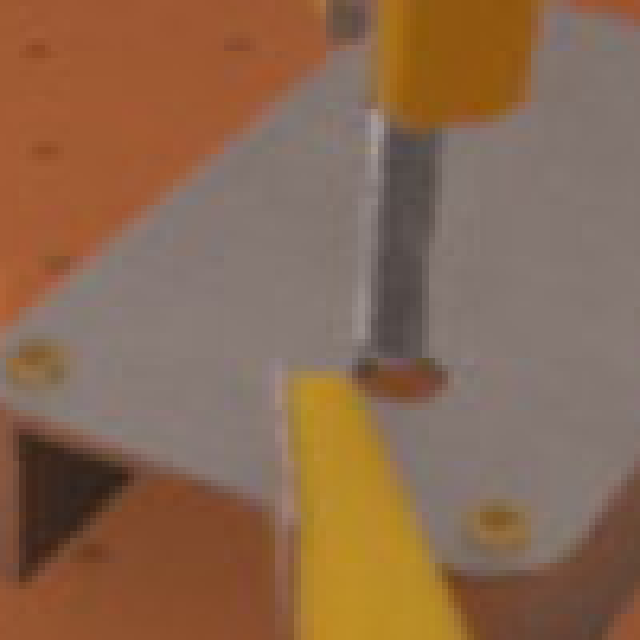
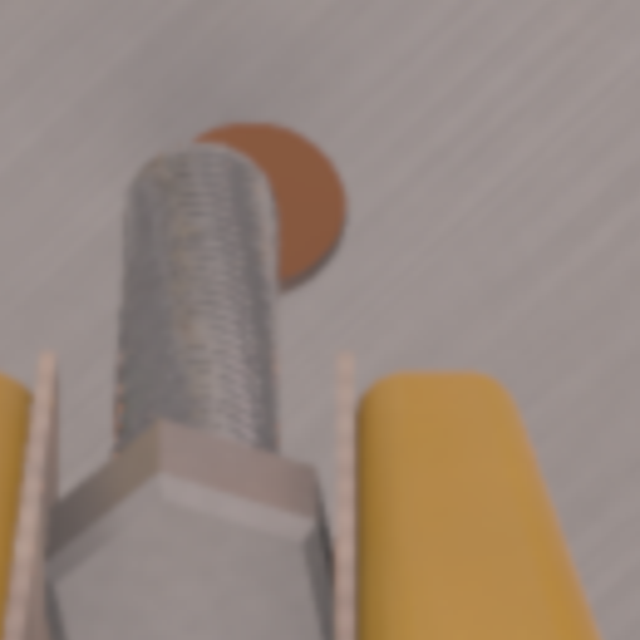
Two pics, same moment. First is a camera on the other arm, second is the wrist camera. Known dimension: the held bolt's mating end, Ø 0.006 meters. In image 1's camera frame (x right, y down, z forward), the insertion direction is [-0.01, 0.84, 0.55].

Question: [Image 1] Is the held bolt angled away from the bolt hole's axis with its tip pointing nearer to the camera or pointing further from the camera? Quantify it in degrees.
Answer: nearer, 1°
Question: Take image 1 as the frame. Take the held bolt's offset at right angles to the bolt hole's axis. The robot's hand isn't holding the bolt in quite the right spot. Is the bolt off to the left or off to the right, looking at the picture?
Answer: It's off to the left.
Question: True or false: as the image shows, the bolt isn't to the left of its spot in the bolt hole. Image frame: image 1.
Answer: False
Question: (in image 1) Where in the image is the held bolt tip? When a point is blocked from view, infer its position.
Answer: (388, 345)
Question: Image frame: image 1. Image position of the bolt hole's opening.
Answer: (399, 376)
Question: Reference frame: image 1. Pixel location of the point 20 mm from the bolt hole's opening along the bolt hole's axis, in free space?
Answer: (417, 158)
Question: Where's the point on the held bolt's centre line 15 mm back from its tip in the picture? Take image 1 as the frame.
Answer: (400, 178)
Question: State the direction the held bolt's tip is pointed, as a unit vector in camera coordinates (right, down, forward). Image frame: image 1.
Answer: [0.00, 0.85, 0.53]
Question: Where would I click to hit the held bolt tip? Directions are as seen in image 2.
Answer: (201, 210)
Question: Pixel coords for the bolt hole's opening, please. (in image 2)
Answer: (251, 211)
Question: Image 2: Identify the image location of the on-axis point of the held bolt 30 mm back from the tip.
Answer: (193, 555)
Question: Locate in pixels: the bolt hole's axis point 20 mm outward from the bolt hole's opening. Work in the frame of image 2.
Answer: (242, 425)
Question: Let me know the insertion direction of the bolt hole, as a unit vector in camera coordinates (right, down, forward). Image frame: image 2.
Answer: [0.02, -0.40, 0.92]
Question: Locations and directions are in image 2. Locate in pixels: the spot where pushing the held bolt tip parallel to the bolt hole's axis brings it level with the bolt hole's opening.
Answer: (203, 167)
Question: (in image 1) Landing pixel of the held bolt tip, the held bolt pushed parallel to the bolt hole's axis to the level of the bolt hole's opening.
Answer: (385, 391)
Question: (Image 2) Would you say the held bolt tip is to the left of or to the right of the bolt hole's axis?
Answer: left
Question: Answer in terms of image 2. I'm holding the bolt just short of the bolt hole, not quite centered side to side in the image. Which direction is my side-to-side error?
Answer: Leftward.
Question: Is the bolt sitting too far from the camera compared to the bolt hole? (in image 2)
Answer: No
